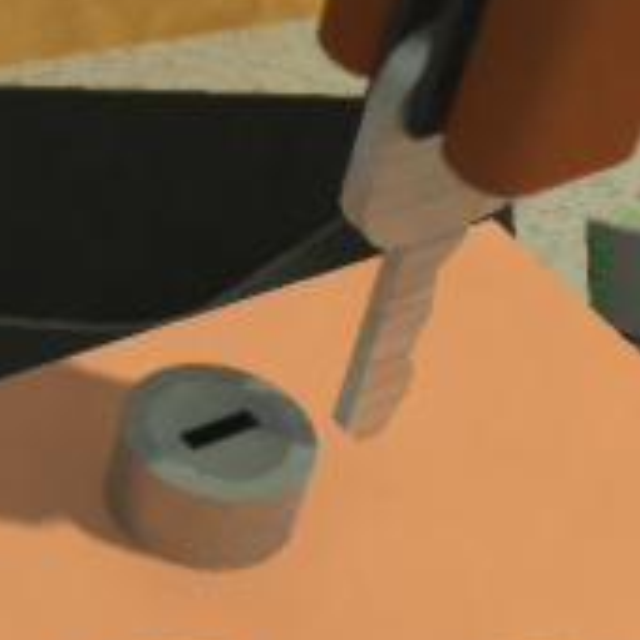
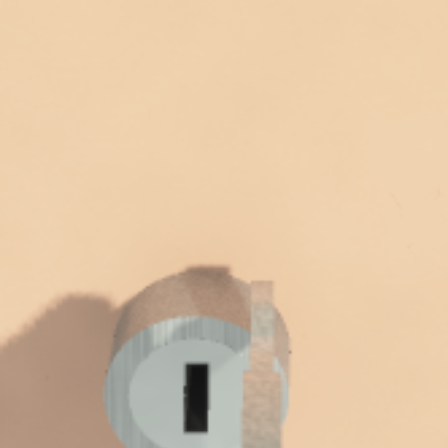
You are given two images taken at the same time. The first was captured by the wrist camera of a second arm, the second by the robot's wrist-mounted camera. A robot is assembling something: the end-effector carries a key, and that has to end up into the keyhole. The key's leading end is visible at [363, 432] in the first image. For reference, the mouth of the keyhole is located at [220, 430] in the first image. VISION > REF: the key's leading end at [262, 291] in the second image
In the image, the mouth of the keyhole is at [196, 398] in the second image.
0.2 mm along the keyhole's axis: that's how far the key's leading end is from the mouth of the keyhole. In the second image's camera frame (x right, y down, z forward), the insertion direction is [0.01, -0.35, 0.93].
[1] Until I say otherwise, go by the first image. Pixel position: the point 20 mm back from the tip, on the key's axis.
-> [411, 286]

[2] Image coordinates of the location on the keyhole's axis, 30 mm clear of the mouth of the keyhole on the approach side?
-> [287, 188]

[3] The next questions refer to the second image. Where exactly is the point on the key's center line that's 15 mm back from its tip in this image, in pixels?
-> [261, 371]

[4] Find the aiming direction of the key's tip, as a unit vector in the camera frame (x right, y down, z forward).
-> [-0.01, -0.39, 0.92]

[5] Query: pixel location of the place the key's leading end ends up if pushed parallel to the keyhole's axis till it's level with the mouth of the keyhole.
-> [262, 289]

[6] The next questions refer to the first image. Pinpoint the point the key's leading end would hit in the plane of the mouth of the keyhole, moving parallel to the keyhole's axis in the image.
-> [362, 434]

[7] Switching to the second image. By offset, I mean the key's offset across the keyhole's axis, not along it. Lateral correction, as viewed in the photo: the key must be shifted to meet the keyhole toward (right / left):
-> Left

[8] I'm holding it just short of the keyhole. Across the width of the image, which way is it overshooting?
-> To the right.

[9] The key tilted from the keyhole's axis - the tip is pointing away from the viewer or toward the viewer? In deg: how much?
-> 2° toward

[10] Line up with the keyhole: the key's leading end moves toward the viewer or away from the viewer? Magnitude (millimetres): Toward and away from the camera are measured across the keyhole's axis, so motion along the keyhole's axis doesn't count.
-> 13 mm away

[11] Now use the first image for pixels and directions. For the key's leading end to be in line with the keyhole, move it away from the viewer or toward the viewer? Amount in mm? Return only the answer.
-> 6 mm toward

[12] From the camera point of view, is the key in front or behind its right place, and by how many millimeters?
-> Behind, 6 mm
